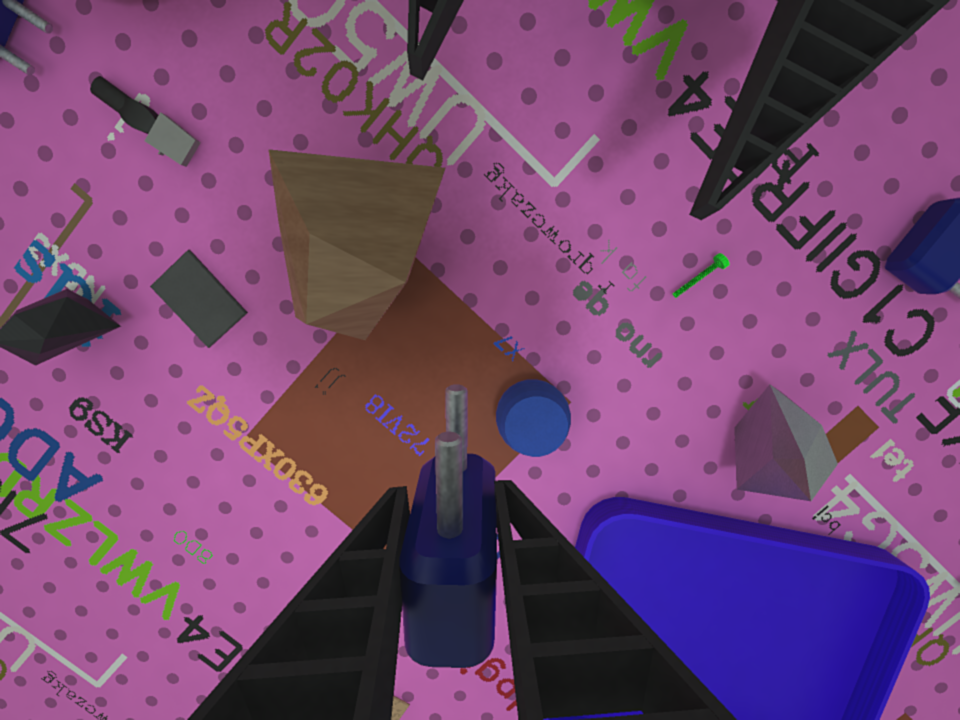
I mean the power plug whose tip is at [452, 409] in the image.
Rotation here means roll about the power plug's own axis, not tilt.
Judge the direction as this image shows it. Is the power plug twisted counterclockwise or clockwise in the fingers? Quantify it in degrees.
Clockwise, 4°
